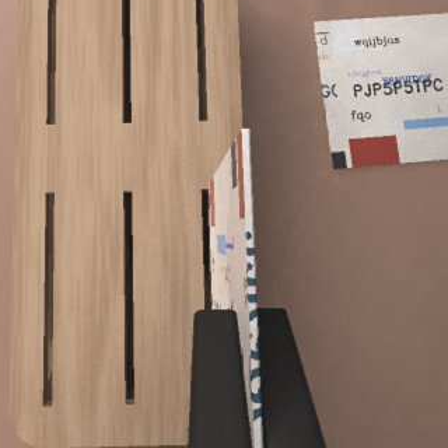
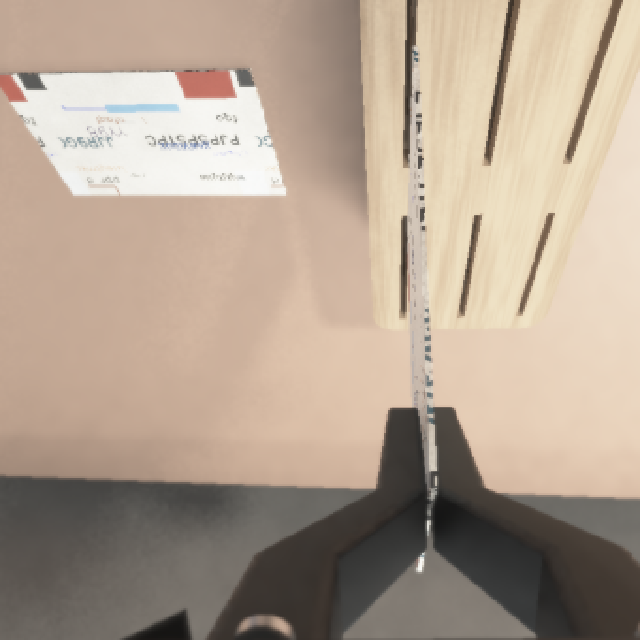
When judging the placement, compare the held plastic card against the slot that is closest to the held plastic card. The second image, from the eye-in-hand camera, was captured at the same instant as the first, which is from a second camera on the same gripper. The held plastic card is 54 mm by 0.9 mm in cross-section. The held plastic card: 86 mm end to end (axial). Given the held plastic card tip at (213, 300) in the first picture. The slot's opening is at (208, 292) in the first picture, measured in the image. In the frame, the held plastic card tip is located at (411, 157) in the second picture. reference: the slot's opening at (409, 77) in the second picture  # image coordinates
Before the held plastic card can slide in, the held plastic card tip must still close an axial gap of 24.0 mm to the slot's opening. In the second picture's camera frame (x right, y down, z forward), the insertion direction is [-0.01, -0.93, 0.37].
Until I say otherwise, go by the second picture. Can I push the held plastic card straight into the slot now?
Yes. It's lined up and straight, so slide it straight in.
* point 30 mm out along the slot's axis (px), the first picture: (214, 303)
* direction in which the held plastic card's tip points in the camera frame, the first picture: [0.00, 0.18, 0.98]
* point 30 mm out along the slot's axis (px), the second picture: (413, 179)
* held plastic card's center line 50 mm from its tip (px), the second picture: (418, 356)
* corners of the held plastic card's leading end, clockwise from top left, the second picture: (413, 52), (417, 52), (410, 235), (407, 235)
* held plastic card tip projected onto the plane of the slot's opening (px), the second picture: (409, 78)
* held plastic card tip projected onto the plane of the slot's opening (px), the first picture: (209, 292)
